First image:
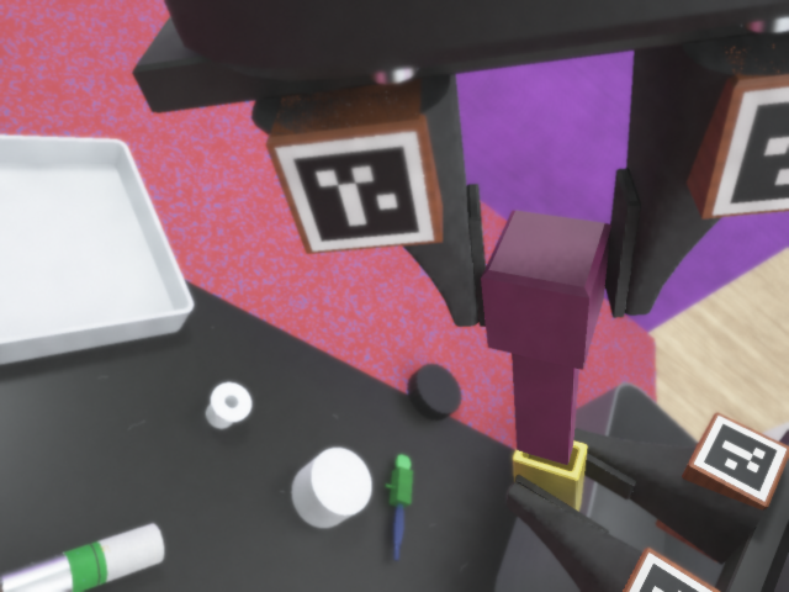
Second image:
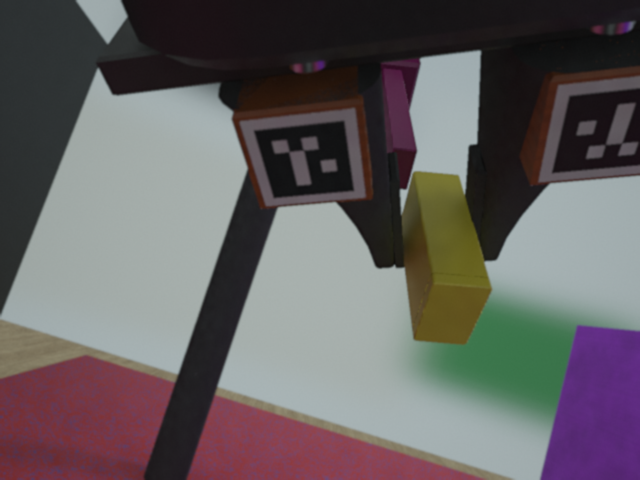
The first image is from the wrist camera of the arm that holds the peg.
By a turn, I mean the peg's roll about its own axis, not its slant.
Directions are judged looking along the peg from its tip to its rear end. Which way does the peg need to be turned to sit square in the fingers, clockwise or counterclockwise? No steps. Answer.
Clockwise

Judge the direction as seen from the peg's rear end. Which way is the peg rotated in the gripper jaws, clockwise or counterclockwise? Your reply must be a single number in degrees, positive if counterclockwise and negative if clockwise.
-21

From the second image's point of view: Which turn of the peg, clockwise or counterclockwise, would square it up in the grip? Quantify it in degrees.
21 degrees clockwise
